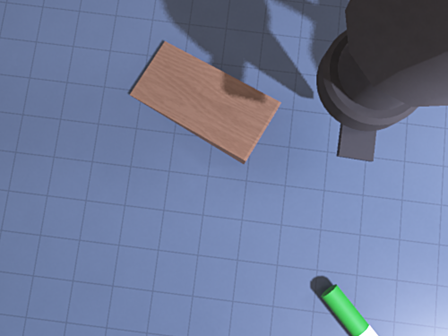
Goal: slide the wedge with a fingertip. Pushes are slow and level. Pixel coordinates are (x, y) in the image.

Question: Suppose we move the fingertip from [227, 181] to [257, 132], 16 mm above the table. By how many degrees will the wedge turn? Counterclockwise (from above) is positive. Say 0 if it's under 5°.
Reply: 23
